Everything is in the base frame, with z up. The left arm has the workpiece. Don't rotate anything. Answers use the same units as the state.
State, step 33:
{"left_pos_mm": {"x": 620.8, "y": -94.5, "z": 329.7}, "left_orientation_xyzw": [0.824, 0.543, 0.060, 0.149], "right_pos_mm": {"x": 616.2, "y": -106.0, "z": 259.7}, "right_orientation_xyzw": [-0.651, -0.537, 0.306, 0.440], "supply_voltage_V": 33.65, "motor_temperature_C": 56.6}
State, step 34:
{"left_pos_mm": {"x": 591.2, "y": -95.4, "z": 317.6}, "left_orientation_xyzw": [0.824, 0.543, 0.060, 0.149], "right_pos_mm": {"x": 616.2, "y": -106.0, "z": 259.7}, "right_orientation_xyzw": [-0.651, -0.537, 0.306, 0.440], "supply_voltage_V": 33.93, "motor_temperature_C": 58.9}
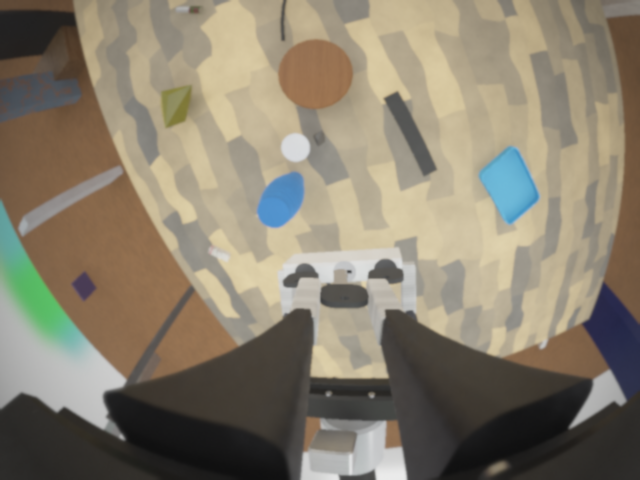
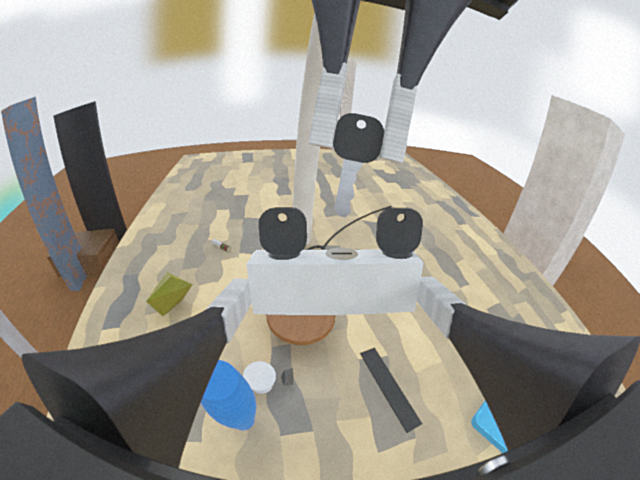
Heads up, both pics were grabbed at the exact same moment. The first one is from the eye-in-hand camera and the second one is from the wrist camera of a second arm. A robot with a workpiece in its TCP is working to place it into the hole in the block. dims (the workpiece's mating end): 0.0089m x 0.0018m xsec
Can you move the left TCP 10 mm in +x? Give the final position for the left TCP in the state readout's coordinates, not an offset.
{"x": 601.2, "y": -95.4, "z": 317.6}
